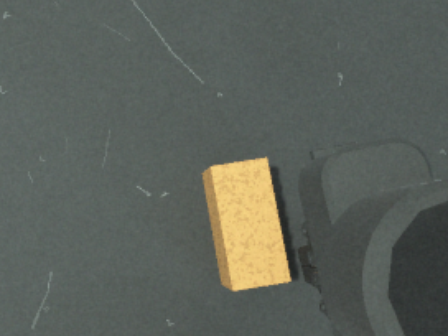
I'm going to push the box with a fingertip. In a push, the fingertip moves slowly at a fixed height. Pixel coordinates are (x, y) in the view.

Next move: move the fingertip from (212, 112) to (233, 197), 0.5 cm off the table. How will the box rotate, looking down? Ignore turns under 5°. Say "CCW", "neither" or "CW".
neither
